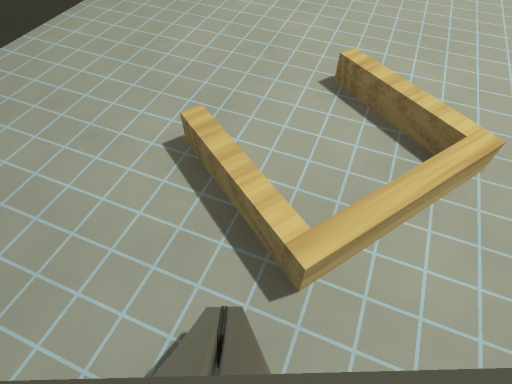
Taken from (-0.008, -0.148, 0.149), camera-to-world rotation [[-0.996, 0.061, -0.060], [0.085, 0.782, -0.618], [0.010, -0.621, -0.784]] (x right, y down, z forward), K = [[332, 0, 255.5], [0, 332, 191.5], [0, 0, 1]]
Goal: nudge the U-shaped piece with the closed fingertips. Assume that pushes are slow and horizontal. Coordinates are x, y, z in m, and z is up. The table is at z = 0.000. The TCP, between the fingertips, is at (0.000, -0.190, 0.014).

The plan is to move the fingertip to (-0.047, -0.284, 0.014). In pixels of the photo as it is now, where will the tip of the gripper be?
(301, 147)

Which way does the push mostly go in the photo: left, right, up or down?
up

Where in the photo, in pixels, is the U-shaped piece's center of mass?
(352, 158)

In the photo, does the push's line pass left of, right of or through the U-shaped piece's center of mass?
Left of it

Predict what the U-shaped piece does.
It slides, and turns clockwise by about 15° (seen from above).

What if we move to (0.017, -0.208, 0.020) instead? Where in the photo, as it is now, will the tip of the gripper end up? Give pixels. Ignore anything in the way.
(180, 275)

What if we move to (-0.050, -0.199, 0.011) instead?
(341, 292)

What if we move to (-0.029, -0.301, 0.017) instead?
(267, 126)
